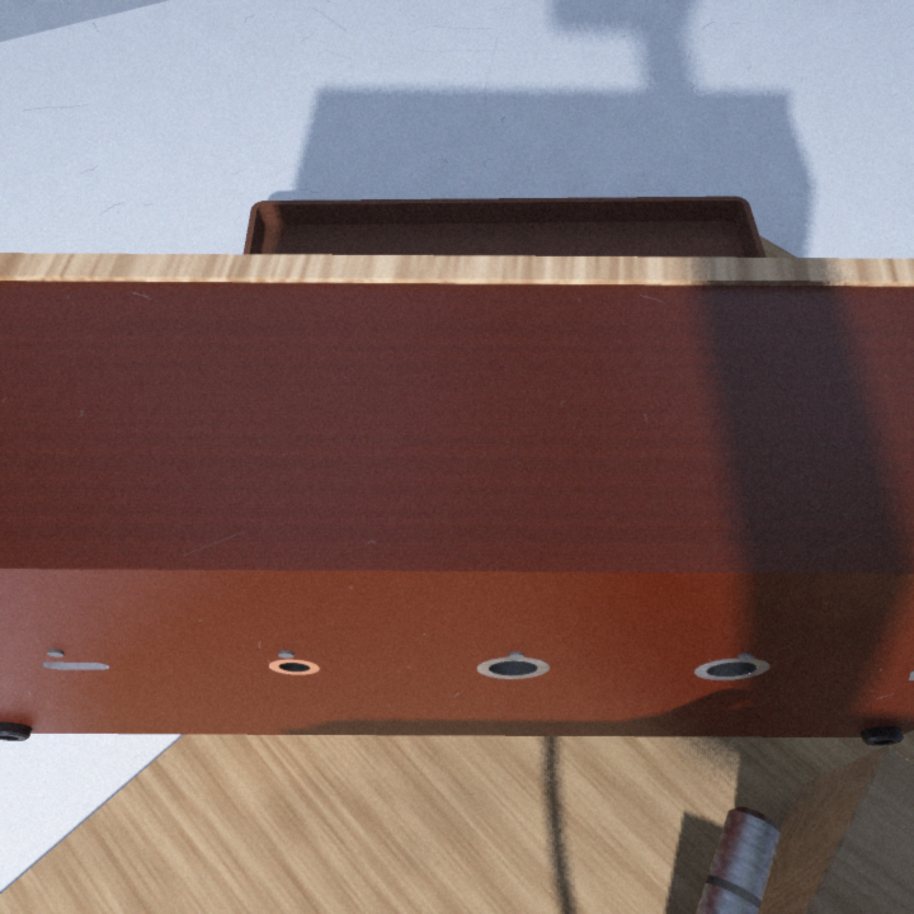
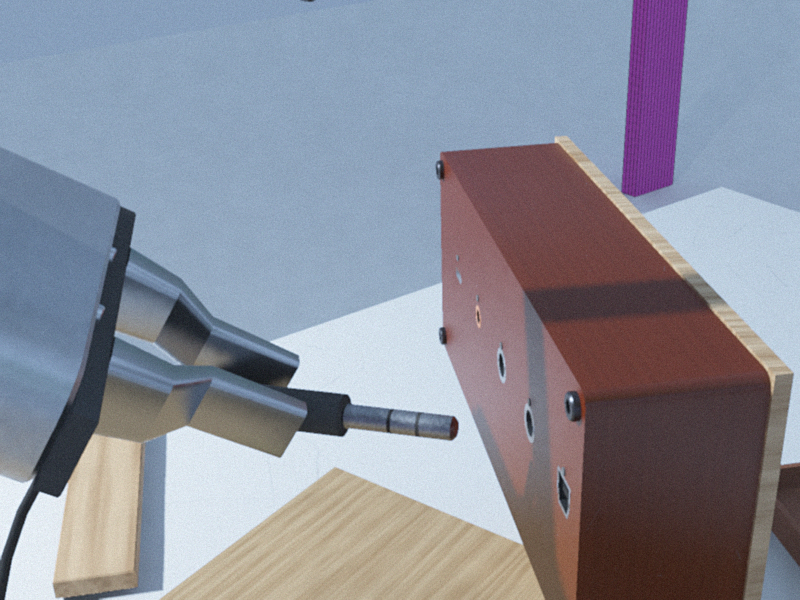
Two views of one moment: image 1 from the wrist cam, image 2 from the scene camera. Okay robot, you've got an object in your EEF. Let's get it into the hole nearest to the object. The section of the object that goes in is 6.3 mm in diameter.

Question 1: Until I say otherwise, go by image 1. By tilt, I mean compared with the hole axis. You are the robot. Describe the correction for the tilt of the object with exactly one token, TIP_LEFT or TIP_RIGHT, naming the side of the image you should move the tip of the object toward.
TIP_LEFT

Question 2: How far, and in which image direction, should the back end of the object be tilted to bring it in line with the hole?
26° to the right

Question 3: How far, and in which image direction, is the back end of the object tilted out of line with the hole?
26° to the left
